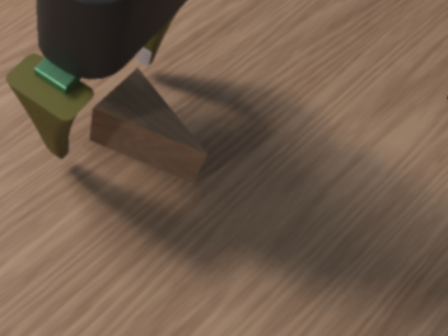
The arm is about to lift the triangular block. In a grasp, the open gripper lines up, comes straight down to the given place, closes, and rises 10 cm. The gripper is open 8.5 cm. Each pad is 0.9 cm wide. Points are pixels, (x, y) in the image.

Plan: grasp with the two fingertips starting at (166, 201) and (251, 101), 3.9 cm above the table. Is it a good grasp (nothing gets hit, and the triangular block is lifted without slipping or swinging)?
No.
